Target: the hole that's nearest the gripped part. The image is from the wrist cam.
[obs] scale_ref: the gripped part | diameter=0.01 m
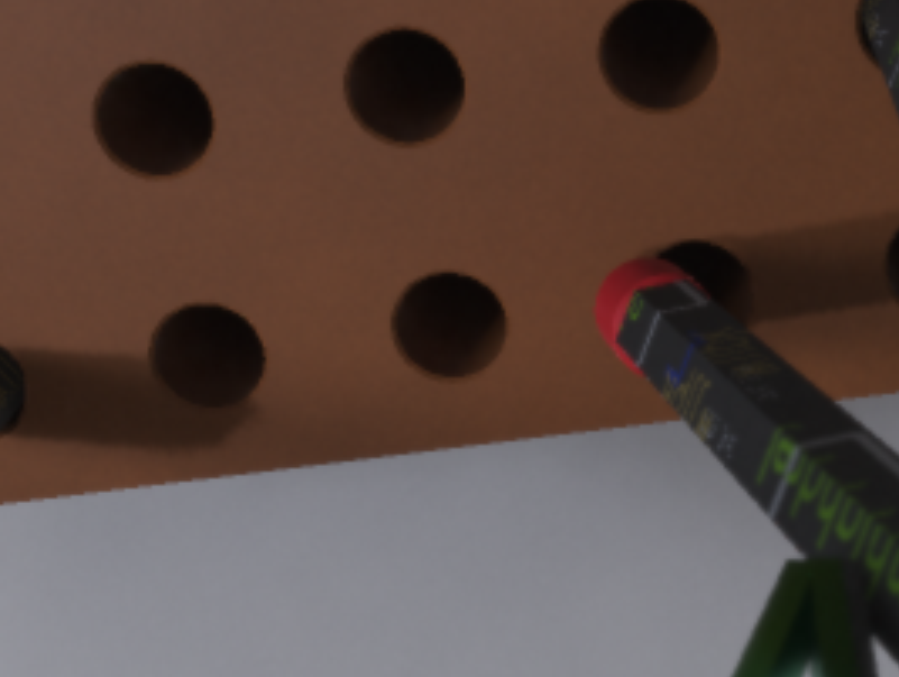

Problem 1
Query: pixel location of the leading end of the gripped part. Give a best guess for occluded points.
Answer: (643, 306)
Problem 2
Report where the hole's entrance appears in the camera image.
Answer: (695, 296)
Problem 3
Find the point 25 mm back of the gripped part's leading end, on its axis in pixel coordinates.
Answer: (702, 363)
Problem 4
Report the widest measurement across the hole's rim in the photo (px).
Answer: 112
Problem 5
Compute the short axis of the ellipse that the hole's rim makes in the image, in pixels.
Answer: 105
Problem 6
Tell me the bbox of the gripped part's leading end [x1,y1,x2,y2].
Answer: [603, 265, 684, 346]
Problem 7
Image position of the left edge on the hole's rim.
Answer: (639, 293)
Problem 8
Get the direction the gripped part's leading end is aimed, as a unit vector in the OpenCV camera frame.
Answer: [-0.23, -0.19, 0.96]
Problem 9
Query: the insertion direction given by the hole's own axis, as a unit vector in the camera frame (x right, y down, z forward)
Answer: [0.00, -0.32, 0.95]
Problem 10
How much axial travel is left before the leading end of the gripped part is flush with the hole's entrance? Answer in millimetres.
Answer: 3.7 mm
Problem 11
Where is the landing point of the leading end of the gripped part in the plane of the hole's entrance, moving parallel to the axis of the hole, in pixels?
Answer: (645, 293)
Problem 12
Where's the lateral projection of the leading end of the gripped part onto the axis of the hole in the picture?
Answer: (695, 308)
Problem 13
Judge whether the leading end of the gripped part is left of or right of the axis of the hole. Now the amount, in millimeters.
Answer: 5.0 mm left
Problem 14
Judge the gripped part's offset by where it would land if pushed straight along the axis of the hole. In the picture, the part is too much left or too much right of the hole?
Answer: Too much left
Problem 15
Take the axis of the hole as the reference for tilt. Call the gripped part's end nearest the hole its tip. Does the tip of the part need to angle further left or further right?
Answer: Further right
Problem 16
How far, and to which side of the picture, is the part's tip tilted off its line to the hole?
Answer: 12.8° to the left
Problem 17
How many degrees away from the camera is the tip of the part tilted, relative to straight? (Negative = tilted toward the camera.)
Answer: 8.6°
